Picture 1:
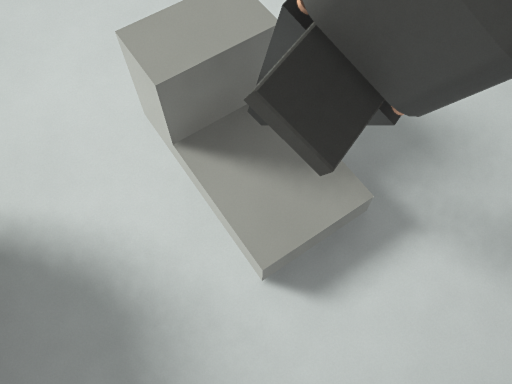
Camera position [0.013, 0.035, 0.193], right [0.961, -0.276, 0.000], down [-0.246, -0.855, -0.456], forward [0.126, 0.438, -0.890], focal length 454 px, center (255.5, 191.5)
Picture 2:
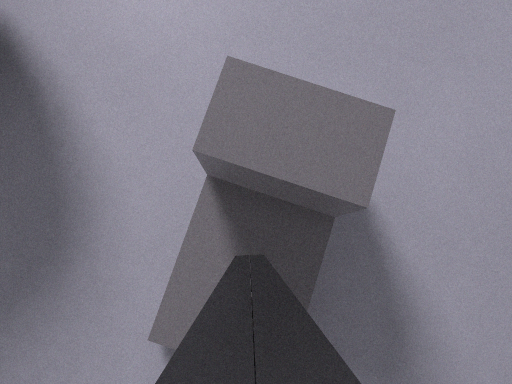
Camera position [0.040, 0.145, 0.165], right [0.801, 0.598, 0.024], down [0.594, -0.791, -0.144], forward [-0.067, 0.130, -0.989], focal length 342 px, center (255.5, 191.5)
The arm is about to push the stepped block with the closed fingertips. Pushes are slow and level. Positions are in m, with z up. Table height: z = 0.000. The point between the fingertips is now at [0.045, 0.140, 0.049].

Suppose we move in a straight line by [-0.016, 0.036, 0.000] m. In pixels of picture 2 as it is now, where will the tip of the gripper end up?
[276, 149]

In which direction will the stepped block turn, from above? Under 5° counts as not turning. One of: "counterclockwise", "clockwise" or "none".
none
